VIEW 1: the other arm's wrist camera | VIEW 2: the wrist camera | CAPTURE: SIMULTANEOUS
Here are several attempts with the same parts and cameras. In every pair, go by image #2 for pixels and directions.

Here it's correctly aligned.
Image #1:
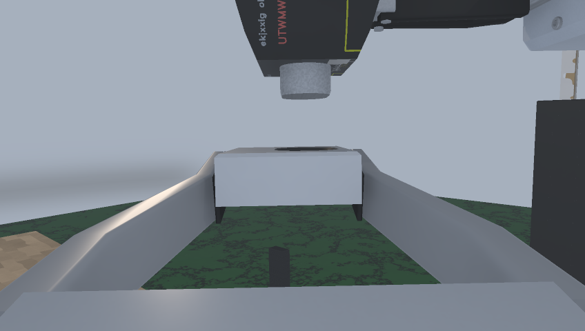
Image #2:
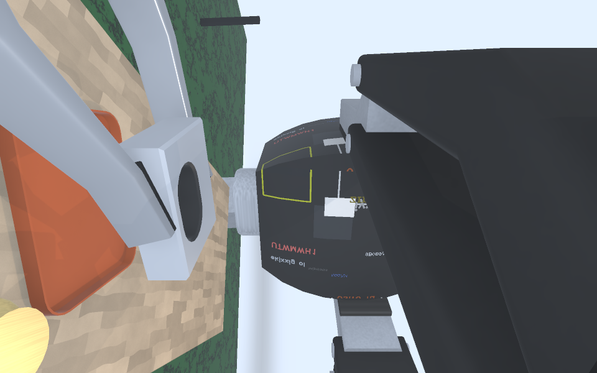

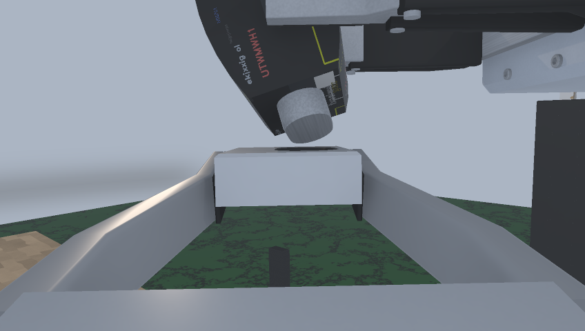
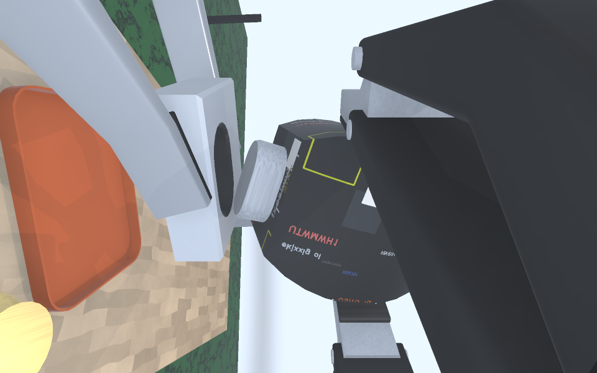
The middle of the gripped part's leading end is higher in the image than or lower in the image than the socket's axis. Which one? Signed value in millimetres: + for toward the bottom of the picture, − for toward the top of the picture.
2
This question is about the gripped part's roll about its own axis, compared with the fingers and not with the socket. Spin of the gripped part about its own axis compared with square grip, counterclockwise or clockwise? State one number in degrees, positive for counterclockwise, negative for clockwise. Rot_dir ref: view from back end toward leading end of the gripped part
-5
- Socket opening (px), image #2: (225, 171)
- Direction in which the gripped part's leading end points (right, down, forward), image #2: [-0.90, -0.23, -0.38]
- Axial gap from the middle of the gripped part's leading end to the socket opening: 7 mm
